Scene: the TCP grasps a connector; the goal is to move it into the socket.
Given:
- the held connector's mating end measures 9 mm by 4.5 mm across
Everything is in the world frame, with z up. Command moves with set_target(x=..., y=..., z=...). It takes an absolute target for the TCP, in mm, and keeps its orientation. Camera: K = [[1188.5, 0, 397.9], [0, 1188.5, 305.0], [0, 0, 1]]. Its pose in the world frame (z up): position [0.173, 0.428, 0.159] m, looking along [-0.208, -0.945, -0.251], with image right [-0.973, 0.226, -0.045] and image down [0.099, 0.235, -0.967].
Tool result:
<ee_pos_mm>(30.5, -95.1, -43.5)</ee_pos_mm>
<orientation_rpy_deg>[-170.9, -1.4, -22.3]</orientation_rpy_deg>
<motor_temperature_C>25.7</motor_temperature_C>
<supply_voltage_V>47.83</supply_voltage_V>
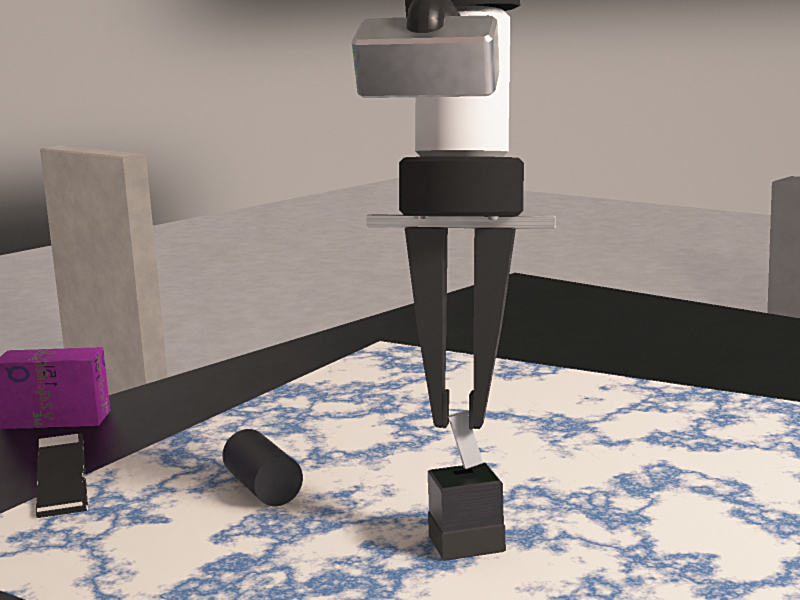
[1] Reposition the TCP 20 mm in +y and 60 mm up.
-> set_target(x=30.5, y=-75.1, z=16.5)
